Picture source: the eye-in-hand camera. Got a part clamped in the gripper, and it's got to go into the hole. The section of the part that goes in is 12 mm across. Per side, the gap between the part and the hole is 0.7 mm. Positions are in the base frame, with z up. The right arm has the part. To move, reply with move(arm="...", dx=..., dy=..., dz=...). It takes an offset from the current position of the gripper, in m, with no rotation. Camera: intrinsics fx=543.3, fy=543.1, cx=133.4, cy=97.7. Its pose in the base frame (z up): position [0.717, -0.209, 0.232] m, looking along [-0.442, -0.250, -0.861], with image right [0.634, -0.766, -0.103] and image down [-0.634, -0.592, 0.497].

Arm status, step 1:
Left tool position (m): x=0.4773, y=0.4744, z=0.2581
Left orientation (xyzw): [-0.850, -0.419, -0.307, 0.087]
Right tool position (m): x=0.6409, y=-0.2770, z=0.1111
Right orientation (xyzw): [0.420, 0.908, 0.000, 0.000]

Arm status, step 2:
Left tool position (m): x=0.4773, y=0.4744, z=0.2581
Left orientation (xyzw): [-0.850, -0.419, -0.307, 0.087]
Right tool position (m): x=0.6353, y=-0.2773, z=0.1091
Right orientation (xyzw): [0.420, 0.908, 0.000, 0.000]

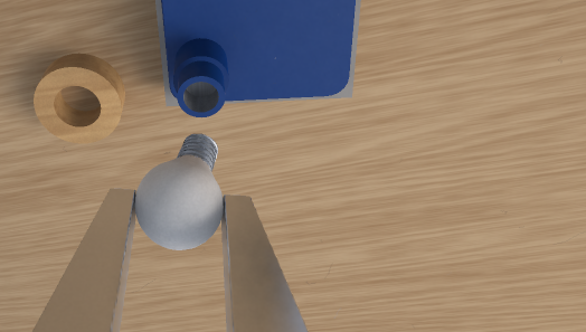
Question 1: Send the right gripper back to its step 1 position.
move(arm="right", dx=0.0056, dy=0.0003, dz=0.0020)
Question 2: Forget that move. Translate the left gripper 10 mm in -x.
move(arm="left", dx=-0.0100, dy=0.0000, dz=0.0000)
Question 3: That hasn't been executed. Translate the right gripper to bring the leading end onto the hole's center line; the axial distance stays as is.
move(arm="right", dx=0.0001, dy=-0.0001, dz=0.0000)
